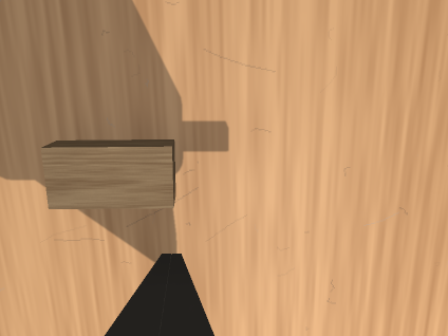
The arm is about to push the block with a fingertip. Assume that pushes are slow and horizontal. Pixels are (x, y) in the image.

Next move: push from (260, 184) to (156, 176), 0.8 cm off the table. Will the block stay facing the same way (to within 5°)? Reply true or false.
true
